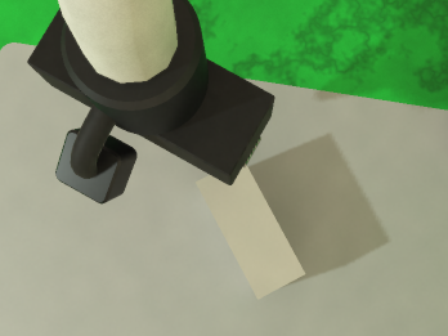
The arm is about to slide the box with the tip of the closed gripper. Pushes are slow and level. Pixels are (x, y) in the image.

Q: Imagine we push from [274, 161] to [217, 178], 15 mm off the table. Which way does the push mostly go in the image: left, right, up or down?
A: left

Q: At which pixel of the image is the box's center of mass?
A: [249, 229]

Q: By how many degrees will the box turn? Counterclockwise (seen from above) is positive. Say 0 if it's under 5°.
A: 26
